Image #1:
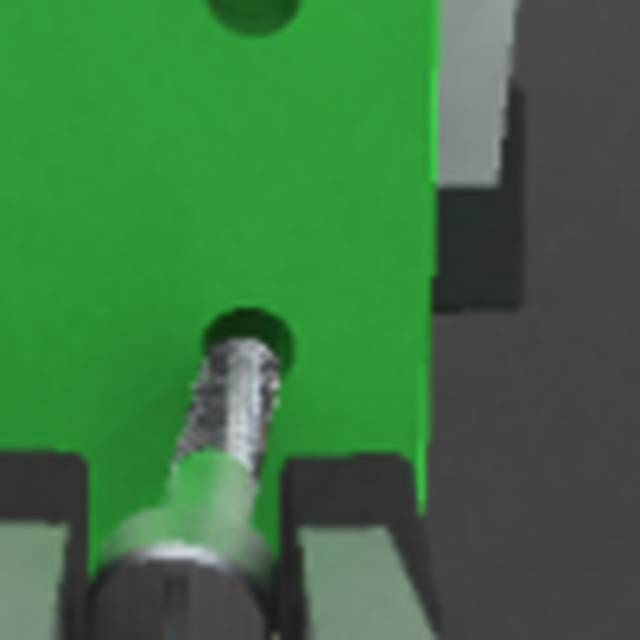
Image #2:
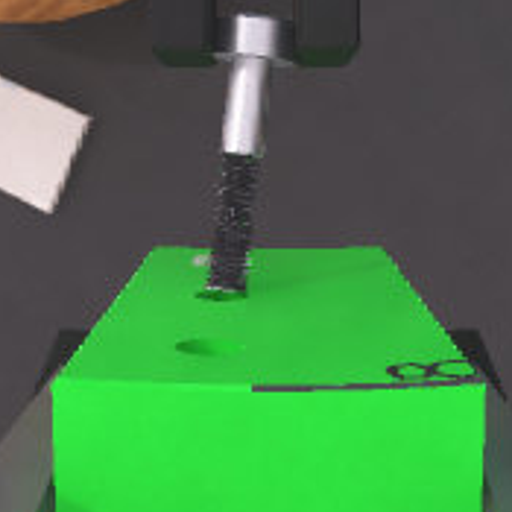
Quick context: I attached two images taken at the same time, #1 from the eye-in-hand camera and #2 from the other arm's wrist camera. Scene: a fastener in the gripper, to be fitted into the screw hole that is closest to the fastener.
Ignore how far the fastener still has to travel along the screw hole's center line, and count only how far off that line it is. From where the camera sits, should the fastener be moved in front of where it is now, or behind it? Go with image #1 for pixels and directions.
in front

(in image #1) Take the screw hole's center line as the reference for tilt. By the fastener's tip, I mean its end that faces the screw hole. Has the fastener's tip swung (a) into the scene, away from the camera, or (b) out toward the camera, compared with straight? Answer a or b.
b

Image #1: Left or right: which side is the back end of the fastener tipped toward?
Left

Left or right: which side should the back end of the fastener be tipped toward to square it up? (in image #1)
Right
